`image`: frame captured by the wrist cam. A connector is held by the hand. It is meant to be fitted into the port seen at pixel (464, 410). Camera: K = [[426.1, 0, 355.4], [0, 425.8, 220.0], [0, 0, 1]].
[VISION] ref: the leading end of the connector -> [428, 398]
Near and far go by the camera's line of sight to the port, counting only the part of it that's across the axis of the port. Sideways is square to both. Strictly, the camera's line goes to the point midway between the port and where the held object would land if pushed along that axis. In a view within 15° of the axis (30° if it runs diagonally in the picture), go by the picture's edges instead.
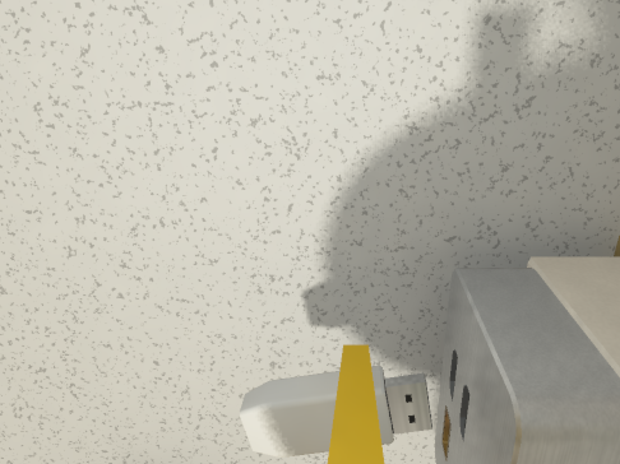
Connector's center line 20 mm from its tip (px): [340, 410]
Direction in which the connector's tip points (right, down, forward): [0.99, -0.16, -0.06]
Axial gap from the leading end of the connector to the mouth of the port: 8.8 mm
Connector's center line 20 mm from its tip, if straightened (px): [338, 398]
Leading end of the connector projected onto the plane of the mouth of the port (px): [467, 398]
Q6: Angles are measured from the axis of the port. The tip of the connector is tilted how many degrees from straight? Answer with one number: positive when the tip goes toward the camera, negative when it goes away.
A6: +6.7°
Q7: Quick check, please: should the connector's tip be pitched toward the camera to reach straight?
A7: No
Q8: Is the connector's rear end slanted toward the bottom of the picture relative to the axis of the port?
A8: Yes
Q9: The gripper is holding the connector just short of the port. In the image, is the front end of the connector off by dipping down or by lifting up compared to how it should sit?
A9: up
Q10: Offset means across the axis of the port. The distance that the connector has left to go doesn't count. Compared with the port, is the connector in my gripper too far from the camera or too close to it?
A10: It's too close to the camera.
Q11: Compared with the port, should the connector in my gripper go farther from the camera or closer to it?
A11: It should go farther from the camera.
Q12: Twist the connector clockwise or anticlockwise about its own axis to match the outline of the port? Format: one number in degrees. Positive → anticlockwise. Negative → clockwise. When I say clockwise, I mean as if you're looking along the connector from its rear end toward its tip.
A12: 0.0
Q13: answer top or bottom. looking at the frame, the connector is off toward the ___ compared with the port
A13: top
